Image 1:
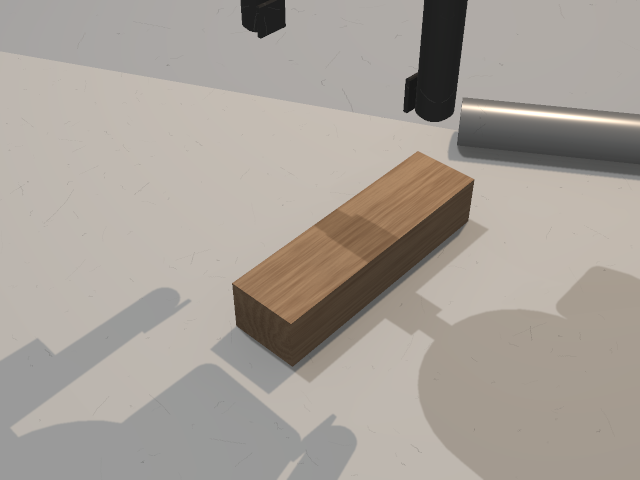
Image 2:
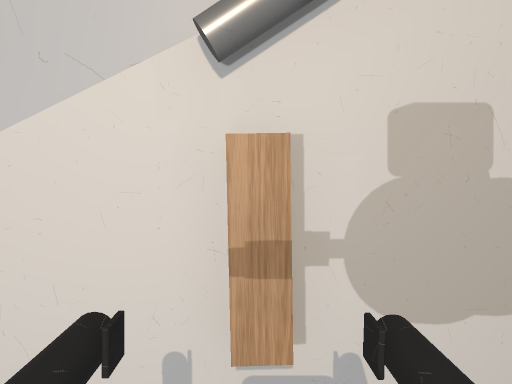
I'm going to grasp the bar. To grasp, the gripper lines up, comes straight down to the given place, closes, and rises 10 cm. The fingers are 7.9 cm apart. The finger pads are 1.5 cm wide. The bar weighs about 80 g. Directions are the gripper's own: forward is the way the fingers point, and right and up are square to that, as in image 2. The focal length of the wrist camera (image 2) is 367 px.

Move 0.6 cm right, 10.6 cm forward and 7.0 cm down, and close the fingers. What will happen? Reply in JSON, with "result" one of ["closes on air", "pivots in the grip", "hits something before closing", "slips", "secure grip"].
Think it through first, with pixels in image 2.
Open fingertips: [190, 366] and [315, 366]
Their height above the table: 0.8 cm
Way in: clear.
Between the pads: nothing. They close 0.3 cm to the side of it.
Answer: {"result": "closes on air"}

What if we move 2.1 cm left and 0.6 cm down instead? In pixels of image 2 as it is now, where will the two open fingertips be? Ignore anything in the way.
[61, 350] and [301, 352]
